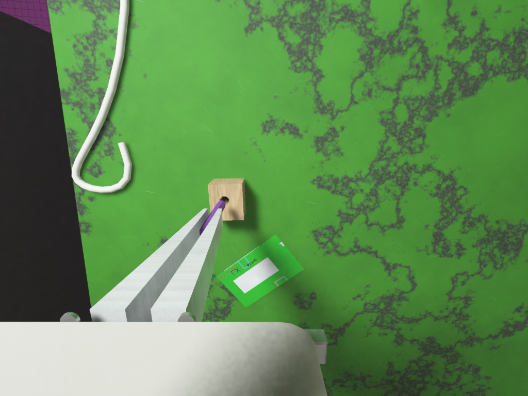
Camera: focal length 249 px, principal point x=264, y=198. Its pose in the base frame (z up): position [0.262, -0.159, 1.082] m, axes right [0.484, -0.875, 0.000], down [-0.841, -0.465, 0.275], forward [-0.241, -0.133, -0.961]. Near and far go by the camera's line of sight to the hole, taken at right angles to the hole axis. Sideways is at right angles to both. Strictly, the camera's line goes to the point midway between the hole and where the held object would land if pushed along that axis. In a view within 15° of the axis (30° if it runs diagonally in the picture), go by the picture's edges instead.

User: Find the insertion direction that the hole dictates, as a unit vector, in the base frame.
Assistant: [0.00, 0.00, -1.00]

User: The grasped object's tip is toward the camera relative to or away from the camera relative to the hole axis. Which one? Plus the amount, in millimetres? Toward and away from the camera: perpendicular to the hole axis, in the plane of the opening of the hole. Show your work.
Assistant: Tip at x=221, y=204, hole at x=224, y=200
Gap along the axis ≈ 13.6 mm
Pushed straight in, it lands at x=223, y=199
Its miss has a component of 0.4 px toward the camera
Scale that way ≈ 1.01 px/mm
Offset = 0.4 / 1.01 = 0.4 mm
So: Toward, 0.4 mm

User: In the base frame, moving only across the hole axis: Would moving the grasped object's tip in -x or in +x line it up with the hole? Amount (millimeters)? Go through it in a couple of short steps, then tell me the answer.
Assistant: Move right ≈ 0.9 mm, along [-0.01, -1.00, 0.00]
Move away from the camera ≈ 0.4 mm, along [-1.00, 0.01, 0.00]
x: 0.9 × -0.01 + 0.4 × -1.0 = -0.4 mm
So: -x, 0.4 mm

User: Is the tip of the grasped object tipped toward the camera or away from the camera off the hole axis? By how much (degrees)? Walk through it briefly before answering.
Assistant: Tip at x=221, y=204
10 mm back along its center line: x=219, y=208
If it were straight, that would be at x=219, y=207
The difference has a component of 0.7 px away from the camera
At about 1.11 px/mm, that's 0.7 / 1.11 = 0.6 mm
Its back end leans asin(0.6 / 10) = 3° that way, so its tip points toward the camera
So: Toward, 3 deg

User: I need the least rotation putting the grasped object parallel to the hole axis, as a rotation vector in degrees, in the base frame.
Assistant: [1, 4, 0]

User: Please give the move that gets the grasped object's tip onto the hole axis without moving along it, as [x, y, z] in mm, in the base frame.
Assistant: [-0.4, -0.9, 0.0]

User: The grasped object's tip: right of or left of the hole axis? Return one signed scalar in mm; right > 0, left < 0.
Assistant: -0.9

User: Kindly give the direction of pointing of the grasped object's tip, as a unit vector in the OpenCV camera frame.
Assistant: [0.05, -0.32, 0.95]

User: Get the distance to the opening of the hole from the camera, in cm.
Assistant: 23.7 cm

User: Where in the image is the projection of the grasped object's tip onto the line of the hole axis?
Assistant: x=222, y=205

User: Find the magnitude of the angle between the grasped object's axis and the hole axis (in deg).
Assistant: 4 deg
